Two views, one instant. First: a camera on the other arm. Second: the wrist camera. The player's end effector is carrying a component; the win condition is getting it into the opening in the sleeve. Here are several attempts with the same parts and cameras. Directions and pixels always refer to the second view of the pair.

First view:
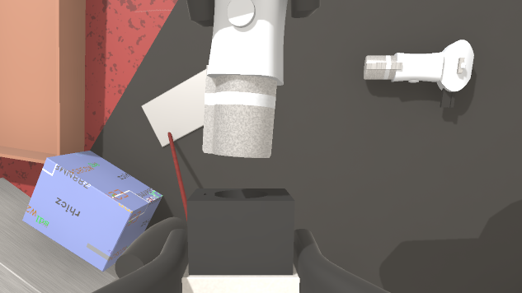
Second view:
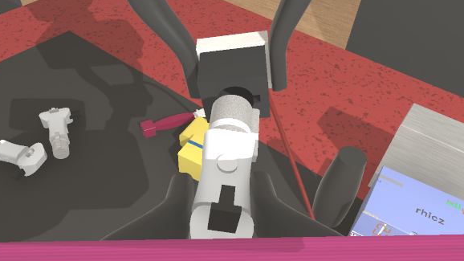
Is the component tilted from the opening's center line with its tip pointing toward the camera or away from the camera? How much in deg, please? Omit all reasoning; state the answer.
toward, 1°
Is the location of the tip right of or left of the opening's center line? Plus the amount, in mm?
left, 1.0 mm
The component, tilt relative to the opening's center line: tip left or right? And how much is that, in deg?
right, 4°
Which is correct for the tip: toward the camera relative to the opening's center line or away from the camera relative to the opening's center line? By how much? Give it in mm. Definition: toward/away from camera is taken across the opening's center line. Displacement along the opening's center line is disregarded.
toward, 6.0 mm
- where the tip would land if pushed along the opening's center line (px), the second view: (232, 89)

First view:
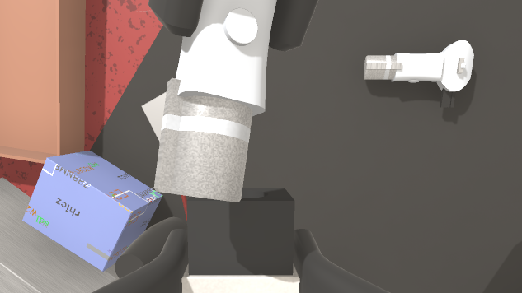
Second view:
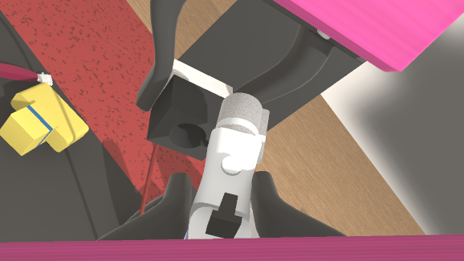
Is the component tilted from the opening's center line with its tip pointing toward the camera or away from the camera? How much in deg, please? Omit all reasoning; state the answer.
toward, 4°
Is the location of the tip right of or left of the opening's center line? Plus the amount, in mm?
right, 20.8 mm
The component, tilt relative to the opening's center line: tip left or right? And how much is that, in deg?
right, 12°
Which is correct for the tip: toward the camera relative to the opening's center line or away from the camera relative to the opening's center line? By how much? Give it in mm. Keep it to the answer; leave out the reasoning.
toward, 19.5 mm
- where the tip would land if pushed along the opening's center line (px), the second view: (241, 100)

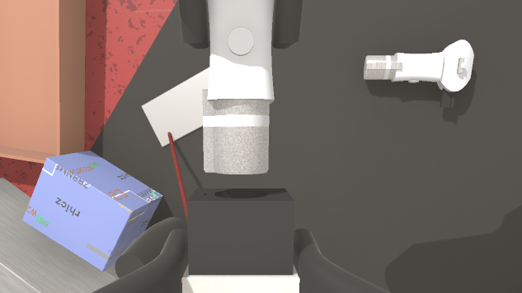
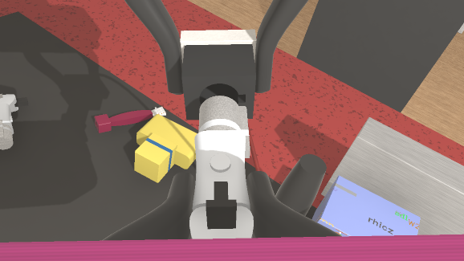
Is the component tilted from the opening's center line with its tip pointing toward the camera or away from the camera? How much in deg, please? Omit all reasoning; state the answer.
0°
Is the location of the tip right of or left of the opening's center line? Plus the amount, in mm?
0.0 mm
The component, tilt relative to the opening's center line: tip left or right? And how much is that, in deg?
0°
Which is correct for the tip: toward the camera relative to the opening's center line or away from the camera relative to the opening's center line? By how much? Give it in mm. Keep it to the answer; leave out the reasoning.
0.0 mm
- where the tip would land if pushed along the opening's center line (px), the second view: (219, 99)

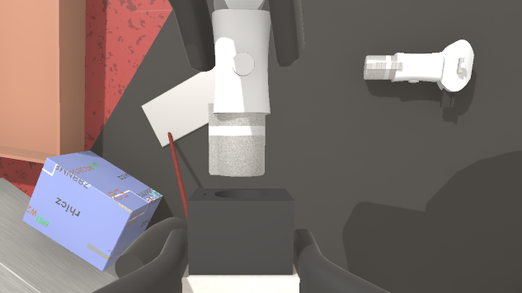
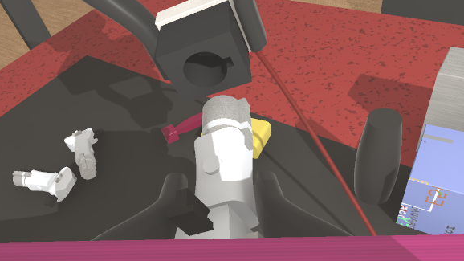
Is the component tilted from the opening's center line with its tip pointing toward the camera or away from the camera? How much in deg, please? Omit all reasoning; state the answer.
0°
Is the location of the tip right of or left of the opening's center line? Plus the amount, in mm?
right, 6.1 mm
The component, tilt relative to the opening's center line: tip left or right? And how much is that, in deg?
0°
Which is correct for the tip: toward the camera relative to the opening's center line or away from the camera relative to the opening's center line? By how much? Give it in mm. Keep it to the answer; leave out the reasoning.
away, 14.9 mm
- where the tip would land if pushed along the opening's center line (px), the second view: (222, 102)
